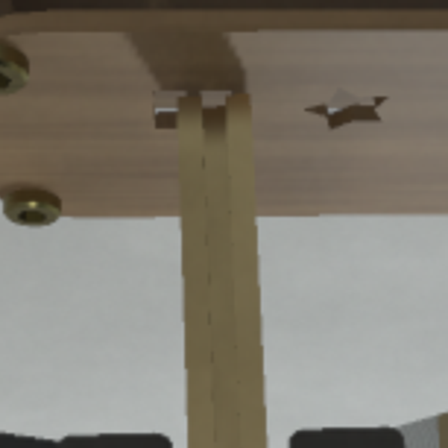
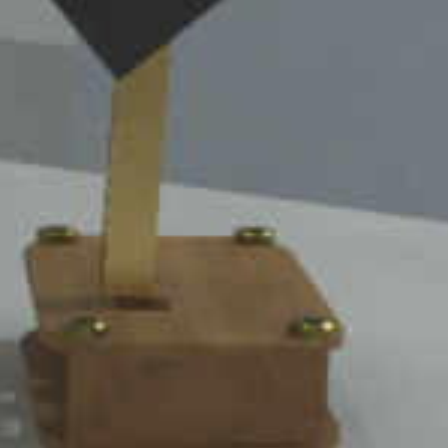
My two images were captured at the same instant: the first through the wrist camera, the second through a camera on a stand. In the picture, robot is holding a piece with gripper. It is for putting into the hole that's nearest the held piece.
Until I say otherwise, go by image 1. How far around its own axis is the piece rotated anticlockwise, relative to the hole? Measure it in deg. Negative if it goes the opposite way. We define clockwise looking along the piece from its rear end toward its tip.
2

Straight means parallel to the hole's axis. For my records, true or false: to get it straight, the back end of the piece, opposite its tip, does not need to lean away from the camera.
True

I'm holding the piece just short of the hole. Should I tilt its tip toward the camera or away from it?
Away from the camera.

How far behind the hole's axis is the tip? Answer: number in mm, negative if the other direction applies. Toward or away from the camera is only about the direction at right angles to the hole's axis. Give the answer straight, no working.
-2.4

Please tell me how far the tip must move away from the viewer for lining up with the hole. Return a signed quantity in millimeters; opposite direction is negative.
2.4

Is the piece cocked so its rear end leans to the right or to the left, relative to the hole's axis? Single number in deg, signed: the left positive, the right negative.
-1

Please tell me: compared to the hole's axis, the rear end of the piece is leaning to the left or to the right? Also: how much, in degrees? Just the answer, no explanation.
Right, 1 deg
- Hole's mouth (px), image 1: (193, 110)
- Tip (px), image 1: (214, 111)
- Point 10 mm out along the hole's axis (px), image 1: (194, 202)
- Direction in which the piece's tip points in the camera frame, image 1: [-0.04, -0.96, 0.28]
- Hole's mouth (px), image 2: (142, 303)
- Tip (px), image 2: (124, 291)
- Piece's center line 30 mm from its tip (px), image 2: (139, 86)
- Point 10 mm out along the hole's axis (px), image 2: (144, 236)
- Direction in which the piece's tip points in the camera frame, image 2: [-0.08, 0.99, 0.12]
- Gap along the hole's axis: 1.4 mm
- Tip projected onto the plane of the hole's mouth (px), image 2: (124, 300)
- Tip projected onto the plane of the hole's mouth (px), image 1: (214, 98)
